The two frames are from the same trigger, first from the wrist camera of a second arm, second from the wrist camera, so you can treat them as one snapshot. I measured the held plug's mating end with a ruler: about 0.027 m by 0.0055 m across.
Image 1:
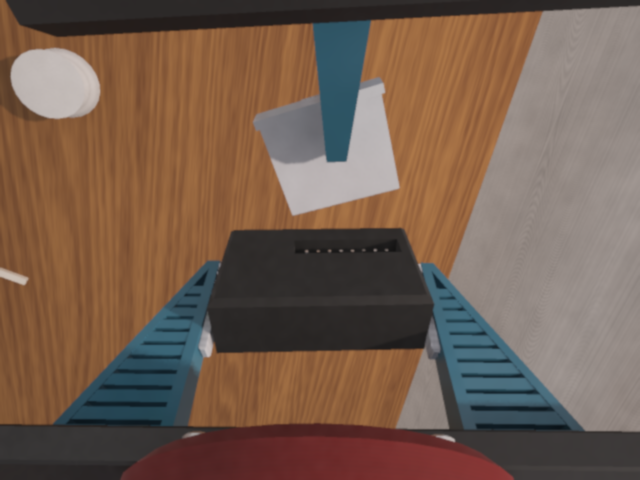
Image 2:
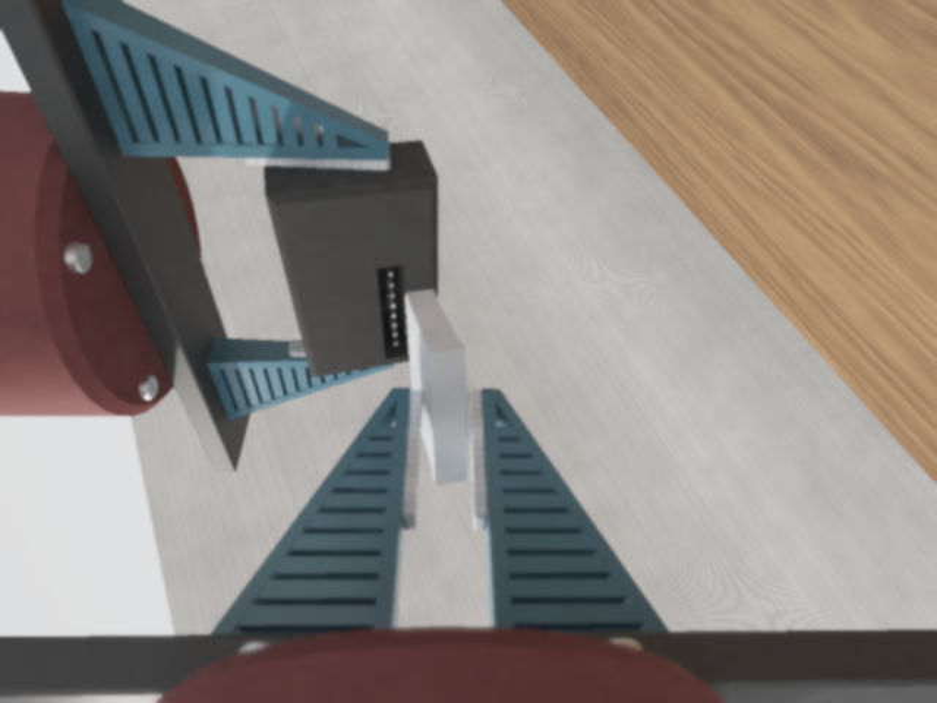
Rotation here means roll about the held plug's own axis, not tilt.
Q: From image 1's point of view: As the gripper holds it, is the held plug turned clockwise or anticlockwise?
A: Anticlockwise

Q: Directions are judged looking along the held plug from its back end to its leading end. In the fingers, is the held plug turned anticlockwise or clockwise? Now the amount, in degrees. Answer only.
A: 2.2° anticlockwise
